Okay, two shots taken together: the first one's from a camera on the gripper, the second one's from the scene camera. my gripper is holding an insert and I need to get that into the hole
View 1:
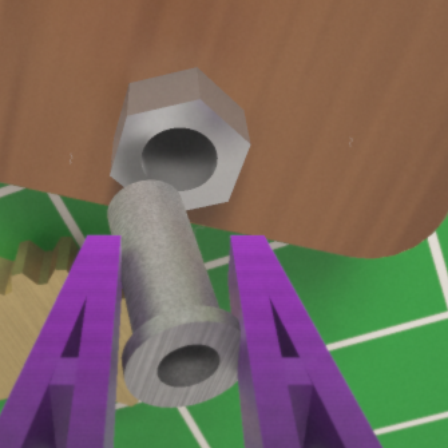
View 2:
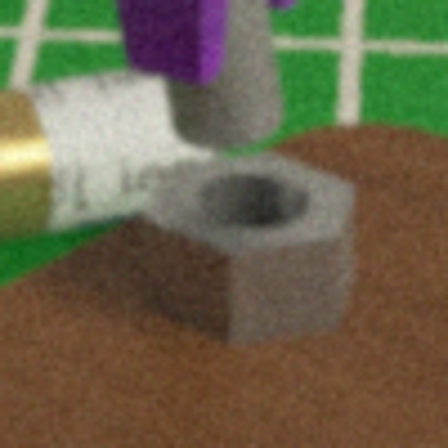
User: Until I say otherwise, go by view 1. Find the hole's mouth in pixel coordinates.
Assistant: (179, 160)
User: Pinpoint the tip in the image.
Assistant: (145, 209)
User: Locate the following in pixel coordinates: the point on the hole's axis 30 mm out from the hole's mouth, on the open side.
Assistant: (186, 333)
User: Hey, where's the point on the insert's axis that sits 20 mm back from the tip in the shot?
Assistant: (179, 331)
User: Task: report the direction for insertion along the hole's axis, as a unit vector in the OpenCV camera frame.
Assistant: [0.00, -0.50, 0.87]
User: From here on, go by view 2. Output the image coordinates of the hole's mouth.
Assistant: (250, 201)
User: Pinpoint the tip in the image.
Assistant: (226, 117)
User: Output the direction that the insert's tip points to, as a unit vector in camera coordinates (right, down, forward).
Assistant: [0.19, 0.86, 0.47]
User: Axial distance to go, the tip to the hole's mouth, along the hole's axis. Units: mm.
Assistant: 5.1 mm
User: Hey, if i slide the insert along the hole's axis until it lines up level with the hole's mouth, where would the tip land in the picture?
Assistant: (226, 169)
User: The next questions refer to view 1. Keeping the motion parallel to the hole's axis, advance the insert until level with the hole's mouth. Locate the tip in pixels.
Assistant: (145, 186)
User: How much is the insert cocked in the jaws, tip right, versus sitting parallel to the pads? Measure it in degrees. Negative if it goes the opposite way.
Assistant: -11
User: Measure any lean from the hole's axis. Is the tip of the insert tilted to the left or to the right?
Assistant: The tip is tilted to the left.
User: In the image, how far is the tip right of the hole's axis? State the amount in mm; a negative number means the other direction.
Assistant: -4.5
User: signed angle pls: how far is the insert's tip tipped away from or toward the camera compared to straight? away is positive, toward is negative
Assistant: -3°
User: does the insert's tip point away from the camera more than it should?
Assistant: no
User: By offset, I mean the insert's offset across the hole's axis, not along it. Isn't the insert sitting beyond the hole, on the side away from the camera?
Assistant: Yes
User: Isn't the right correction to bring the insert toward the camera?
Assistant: Yes
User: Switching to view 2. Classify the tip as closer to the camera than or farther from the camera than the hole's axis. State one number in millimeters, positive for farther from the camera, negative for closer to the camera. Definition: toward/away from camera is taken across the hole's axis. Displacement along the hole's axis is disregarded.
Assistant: 5.9
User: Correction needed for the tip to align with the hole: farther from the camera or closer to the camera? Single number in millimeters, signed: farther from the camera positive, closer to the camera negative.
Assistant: -5.9
